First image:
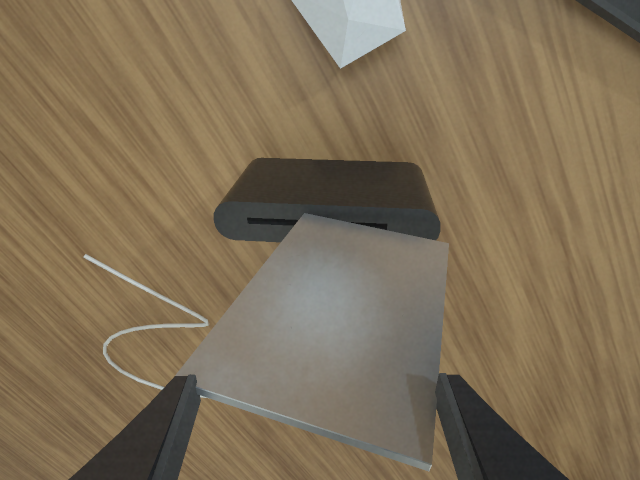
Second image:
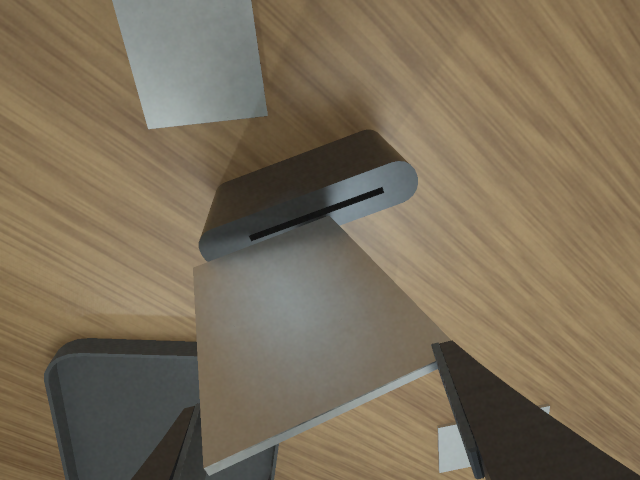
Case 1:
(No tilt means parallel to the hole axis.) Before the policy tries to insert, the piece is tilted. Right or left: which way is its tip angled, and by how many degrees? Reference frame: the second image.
Left, 11 degrees

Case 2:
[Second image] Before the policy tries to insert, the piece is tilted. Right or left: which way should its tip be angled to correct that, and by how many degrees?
Right, 11 degrees

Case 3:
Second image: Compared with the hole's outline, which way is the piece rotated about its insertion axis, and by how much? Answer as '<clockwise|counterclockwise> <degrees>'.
clockwise 4

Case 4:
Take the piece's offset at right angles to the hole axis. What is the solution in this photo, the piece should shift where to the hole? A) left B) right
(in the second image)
B

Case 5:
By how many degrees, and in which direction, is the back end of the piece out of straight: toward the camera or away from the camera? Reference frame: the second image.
3°, toward the camera

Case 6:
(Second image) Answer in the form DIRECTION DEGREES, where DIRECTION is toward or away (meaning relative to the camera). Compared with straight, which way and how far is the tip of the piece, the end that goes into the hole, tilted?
away 3

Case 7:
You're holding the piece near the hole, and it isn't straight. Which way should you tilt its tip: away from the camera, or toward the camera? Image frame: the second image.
toward

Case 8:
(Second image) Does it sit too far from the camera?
Yes.

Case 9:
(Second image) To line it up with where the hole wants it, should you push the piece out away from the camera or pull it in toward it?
Pull in

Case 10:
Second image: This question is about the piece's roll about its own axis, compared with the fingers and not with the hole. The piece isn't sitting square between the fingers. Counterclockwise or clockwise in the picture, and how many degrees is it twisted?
Clockwise, 4°

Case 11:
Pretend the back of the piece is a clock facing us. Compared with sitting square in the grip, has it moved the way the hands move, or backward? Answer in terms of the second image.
It has moved the way the hands move, 4°.

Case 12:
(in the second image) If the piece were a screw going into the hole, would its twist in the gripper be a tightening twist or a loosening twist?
It would be a tightening twist of 4 degrees.
